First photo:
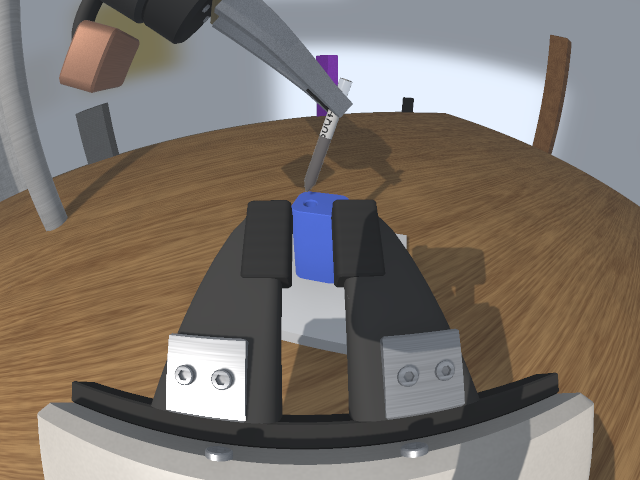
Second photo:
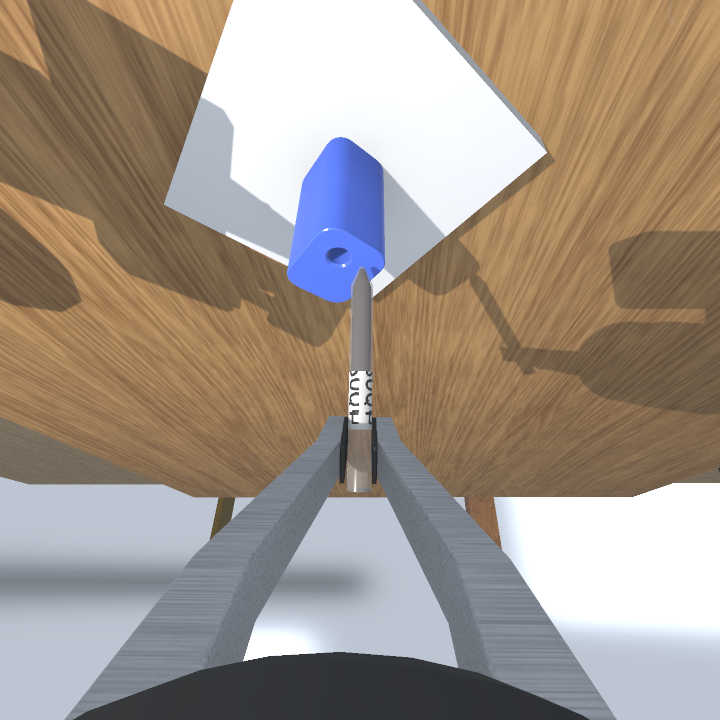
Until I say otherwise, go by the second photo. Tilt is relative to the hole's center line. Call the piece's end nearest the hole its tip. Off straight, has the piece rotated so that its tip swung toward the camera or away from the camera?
Toward the camera

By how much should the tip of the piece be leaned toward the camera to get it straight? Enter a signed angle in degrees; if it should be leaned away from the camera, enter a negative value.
-20°

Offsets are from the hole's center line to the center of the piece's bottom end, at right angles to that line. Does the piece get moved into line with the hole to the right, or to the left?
left
